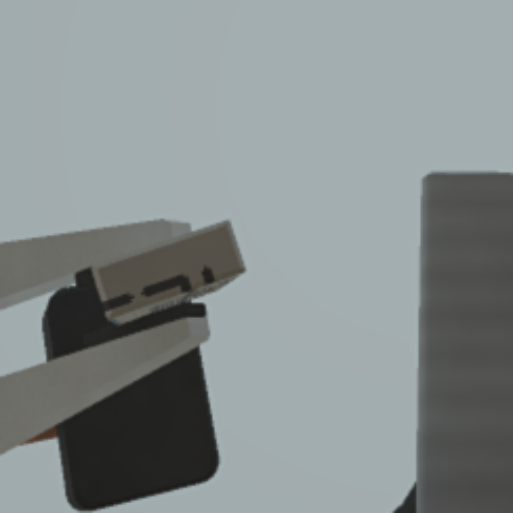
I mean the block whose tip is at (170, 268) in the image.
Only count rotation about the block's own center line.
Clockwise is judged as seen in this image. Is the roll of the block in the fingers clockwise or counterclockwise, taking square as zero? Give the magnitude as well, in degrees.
Counterclockwise, 8°

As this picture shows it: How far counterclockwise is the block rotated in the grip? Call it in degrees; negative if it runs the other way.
8

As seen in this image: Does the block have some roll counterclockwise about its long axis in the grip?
Yes

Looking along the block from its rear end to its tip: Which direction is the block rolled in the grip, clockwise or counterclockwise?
Clockwise
